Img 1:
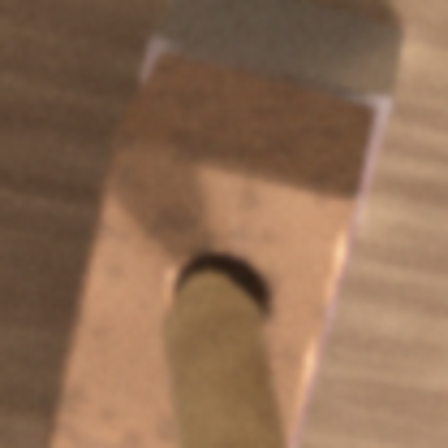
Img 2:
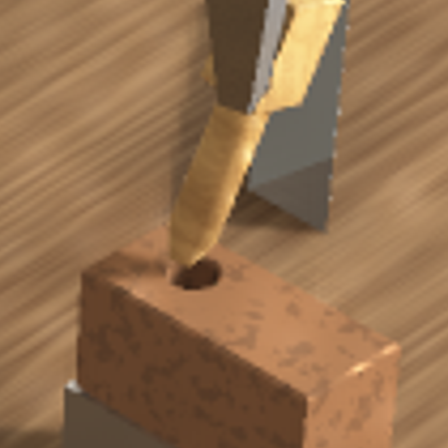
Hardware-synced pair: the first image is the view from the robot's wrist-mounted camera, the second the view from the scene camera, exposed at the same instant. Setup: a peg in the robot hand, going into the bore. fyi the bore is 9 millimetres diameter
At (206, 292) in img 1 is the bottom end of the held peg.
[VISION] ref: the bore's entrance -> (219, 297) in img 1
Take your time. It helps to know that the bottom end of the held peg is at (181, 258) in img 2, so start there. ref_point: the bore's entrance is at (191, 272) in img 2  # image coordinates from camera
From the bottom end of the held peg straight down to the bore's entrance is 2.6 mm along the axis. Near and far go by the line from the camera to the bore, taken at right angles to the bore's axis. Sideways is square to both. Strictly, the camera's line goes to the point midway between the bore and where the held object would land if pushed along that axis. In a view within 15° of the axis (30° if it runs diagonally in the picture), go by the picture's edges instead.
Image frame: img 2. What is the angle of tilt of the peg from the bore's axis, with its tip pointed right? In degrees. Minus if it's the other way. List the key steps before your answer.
Tip at (181, 258)
20 mm back along its center line: (222, 157)
If it were straight, that would be at (188, 158)
The difference has a component of 34.4 px right
At about 6.15 px/mm, that's 34.4 / 6.15 = 5.6 mm
Its rear end leans asin(5.6 / 20) = 16° that way, so its tip points left
Answer: -16
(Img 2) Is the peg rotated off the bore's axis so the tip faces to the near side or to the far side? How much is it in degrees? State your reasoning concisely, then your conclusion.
If it were straight, the peg would be seen about 55° from end-on
It's seen about 63° from end-on
Its rear end leans 63 - 55 = 8° to the far side, so its tip points to the near side
Answer: 8 degrees to the near side
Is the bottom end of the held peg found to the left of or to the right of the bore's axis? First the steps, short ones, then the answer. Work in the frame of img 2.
Tip at (181, 258), bore at (191, 272)
Gap along the axis ≈ 2.6 mm
Pushed straight in, it lands at (180, 270)
Its miss has a component of 11.2 px left
Scale that way ≈ 6.03 px/mm
Offset = 11.2 / 6.03 = 1.9 mm
Answer: left
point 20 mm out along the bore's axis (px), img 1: (183, 400)
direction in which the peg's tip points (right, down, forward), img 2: [-0.26, 0.81, 0.53]
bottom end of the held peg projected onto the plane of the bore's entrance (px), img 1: (211, 280)
